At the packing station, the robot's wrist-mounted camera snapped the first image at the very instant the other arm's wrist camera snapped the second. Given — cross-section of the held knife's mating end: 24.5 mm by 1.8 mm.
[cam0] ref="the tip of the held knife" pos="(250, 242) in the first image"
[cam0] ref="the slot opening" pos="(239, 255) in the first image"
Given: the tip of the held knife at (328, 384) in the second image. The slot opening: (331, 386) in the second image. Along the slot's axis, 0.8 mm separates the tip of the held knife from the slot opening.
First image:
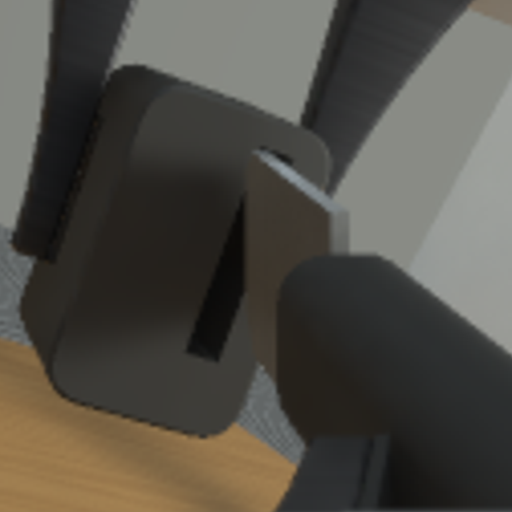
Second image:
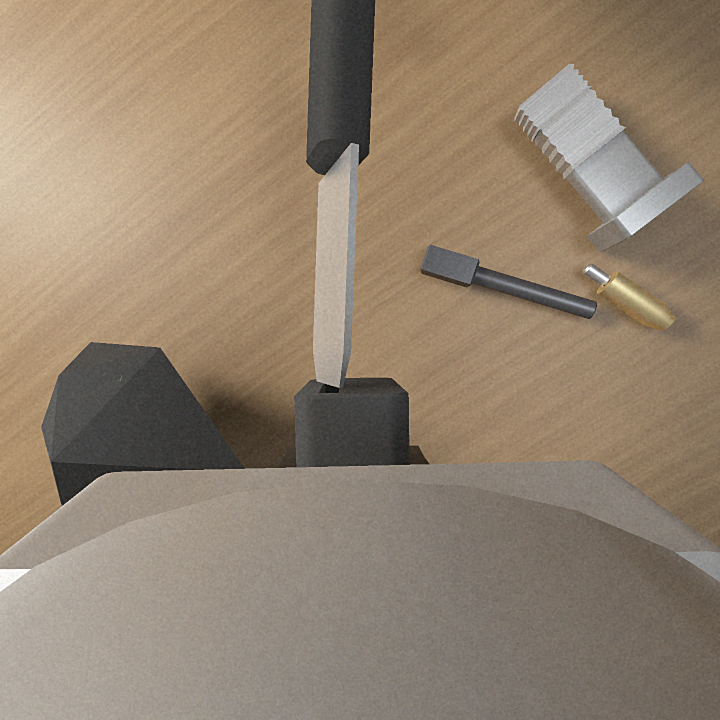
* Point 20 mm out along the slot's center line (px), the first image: (278, 286)
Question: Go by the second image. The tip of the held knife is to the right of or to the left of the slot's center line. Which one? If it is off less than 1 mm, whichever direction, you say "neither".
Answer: neither
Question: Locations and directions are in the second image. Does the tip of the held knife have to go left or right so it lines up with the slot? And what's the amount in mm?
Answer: 0.5 mm right
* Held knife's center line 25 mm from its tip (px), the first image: (286, 281)
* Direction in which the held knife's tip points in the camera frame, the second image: [-0.04, 1.00, 0.04]
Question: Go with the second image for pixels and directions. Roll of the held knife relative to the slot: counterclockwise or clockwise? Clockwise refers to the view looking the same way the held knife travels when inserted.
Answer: Counterclockwise
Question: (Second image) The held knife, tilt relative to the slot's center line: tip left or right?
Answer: Left
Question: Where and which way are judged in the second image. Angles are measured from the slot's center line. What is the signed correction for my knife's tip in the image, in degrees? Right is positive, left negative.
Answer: 3.5°
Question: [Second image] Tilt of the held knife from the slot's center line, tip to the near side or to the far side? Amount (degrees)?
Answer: 1.1° to the near side
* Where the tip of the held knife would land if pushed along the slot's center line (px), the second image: (328, 387)
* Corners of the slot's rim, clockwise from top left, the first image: (260, 146), (294, 158), (218, 363), (184, 353)
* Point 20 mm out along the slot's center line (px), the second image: (328, 306)
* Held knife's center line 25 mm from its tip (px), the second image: (332, 281)
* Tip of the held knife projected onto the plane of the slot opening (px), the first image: (248, 240)
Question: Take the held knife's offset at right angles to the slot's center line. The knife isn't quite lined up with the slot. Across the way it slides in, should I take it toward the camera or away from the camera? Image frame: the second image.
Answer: away
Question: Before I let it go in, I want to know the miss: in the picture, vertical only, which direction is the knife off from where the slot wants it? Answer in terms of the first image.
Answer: Up
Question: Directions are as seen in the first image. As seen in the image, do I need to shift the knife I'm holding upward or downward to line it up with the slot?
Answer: downward
